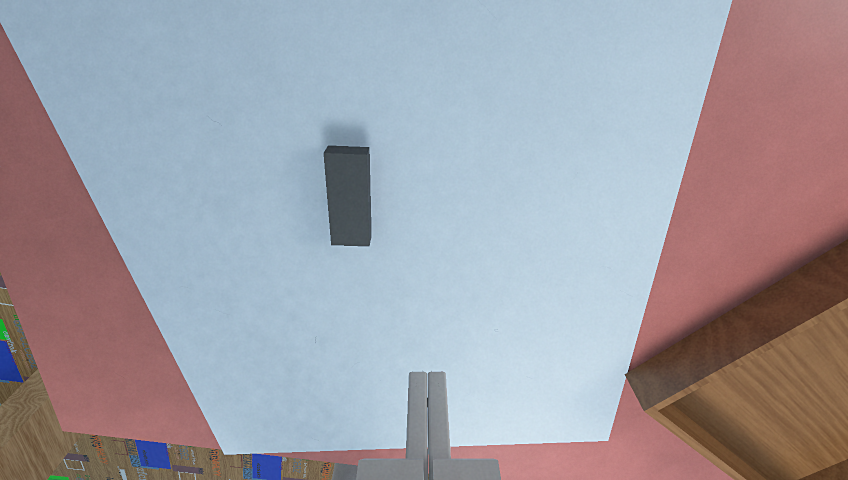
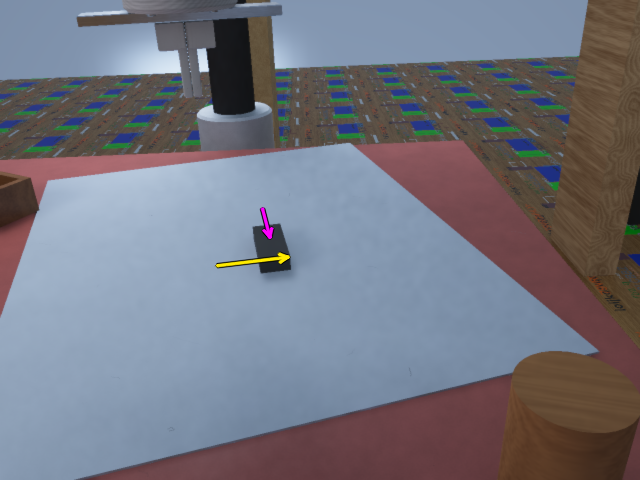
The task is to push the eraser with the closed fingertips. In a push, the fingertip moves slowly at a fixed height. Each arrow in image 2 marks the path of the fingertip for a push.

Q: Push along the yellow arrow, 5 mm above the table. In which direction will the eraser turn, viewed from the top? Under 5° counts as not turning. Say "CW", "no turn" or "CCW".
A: CCW
